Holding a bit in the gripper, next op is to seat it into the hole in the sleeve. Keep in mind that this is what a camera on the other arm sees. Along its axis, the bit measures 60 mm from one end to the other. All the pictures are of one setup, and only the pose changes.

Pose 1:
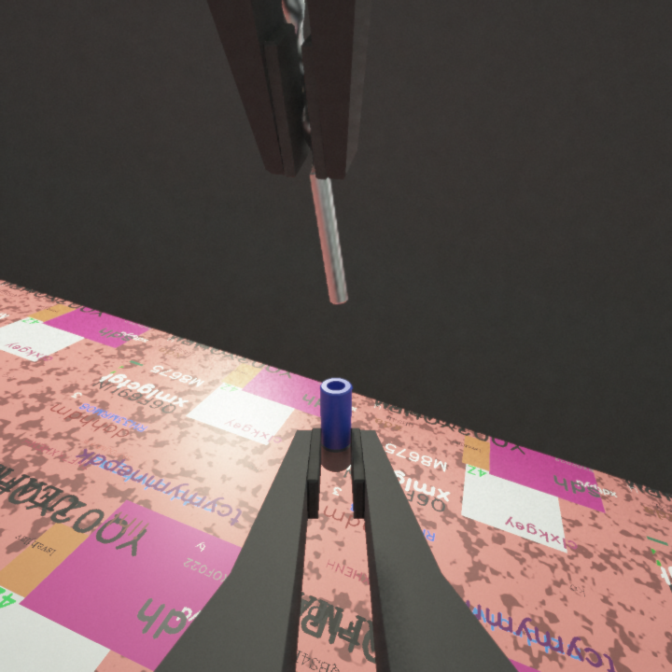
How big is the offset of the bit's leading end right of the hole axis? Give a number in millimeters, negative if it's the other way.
0.8

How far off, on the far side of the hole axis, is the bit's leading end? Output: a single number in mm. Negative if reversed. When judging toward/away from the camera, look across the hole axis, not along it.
-1.2

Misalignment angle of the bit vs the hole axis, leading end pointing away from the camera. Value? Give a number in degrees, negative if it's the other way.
-2.7

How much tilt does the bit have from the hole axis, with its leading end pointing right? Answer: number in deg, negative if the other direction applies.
8.6

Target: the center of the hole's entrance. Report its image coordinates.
(335, 385)

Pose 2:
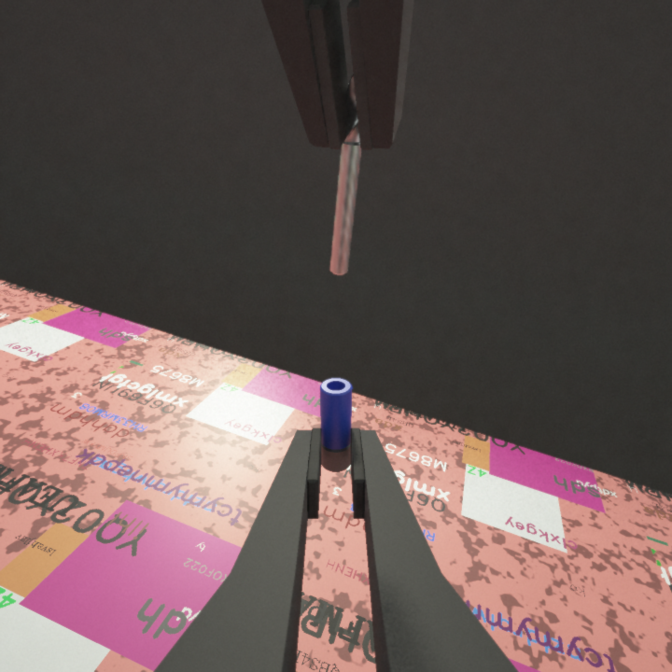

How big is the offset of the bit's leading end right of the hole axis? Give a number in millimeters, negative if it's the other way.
0.6

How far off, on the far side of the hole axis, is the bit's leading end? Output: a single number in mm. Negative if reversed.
2.8

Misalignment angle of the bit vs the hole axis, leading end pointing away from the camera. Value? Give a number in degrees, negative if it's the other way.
6.6

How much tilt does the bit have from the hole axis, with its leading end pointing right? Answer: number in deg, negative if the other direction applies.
-5.3

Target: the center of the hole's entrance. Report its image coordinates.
(335, 385)

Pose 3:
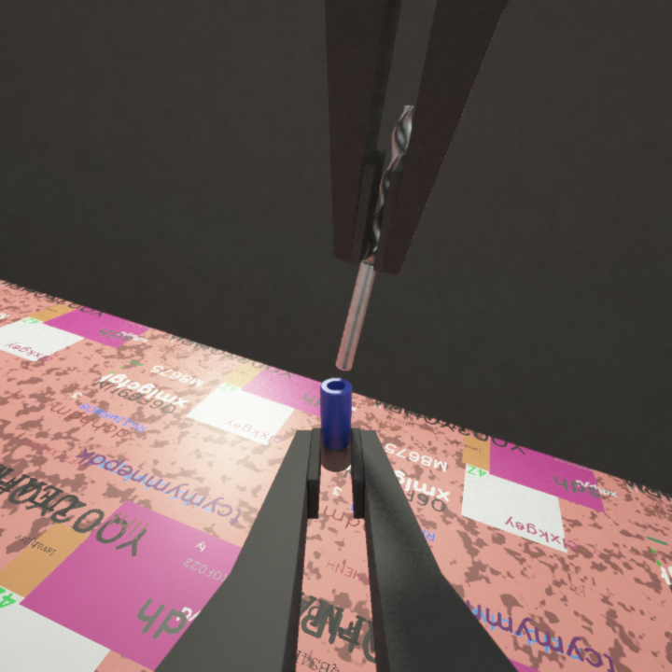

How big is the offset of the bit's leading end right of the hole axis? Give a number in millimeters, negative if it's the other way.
1.7

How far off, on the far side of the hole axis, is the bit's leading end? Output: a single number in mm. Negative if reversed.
5.4

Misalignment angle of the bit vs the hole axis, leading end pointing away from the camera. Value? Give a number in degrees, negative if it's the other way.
-5.8

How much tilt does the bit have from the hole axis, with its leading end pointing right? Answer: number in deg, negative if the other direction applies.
-12.7

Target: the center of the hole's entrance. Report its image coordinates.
(335, 385)

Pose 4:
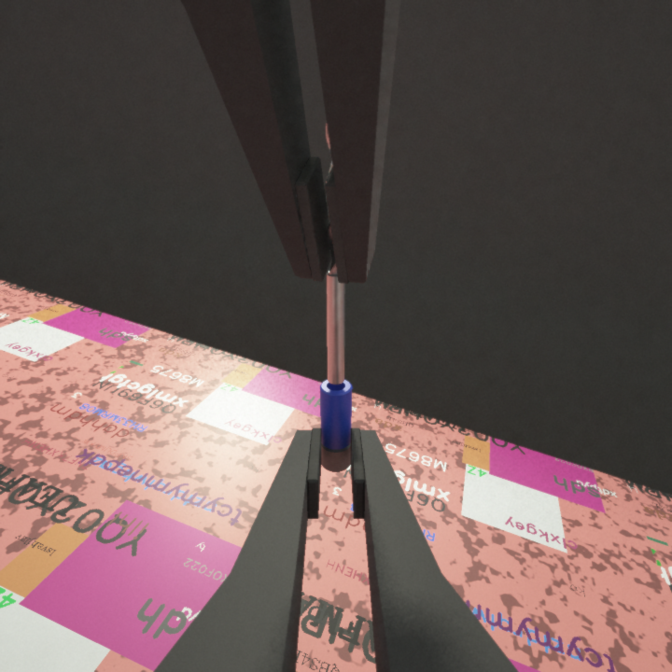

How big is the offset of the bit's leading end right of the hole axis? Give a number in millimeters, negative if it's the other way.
0.0

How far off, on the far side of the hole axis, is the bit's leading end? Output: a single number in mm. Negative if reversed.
0.0

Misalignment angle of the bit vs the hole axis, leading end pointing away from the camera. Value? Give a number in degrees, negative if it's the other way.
0.0

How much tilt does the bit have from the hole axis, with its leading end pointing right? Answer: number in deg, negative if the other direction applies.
0.0

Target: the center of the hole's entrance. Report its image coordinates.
(335, 385)

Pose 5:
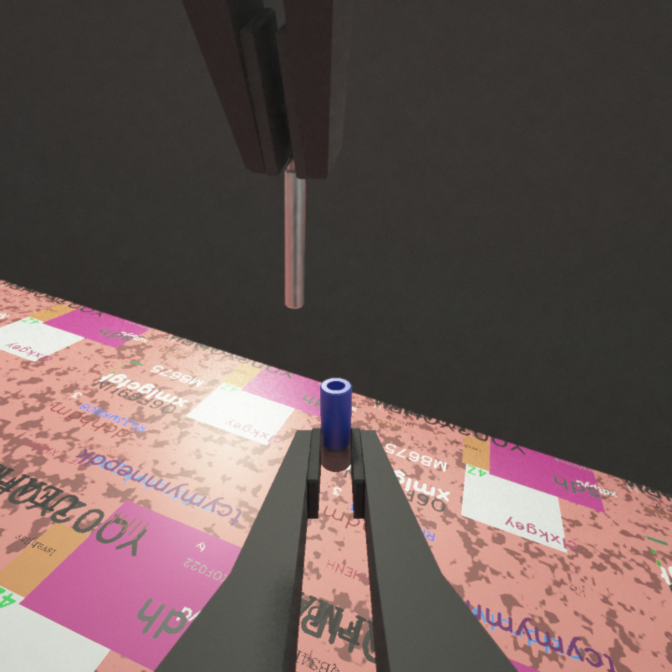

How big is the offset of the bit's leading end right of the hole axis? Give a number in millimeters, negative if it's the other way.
-8.9

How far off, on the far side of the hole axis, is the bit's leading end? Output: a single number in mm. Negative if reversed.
-4.9

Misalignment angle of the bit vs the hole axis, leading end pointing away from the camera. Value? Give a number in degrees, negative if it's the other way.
2.3

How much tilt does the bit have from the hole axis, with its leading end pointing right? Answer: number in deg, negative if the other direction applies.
-2.6

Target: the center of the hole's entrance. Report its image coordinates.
(335, 385)

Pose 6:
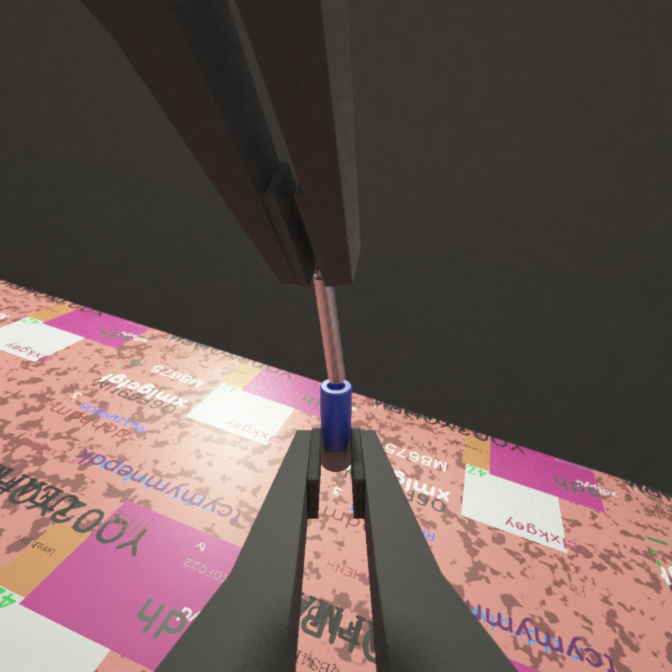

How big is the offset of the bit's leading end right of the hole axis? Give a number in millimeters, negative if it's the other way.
0.3

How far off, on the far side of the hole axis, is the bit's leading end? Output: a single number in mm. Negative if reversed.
-1.0

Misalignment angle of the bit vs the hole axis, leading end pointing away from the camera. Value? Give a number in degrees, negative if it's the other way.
5.1

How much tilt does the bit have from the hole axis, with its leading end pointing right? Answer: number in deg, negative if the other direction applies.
6.5

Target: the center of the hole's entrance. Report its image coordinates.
(335, 385)

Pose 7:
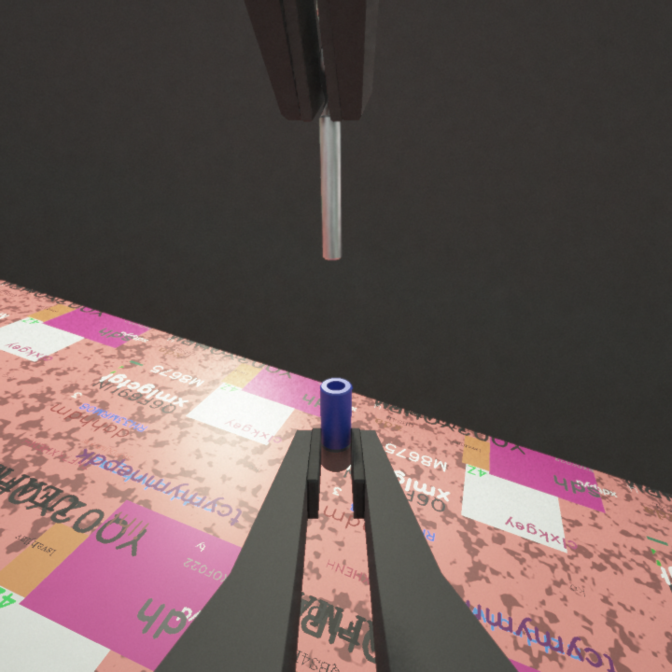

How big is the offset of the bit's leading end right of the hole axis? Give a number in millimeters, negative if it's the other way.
-0.7

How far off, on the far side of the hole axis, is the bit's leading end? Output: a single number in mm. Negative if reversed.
-1.1

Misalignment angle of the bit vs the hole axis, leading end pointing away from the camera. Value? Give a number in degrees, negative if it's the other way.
-5.1

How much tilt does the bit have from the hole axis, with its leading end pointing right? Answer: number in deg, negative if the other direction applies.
1.0

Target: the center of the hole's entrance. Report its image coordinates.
(335, 385)
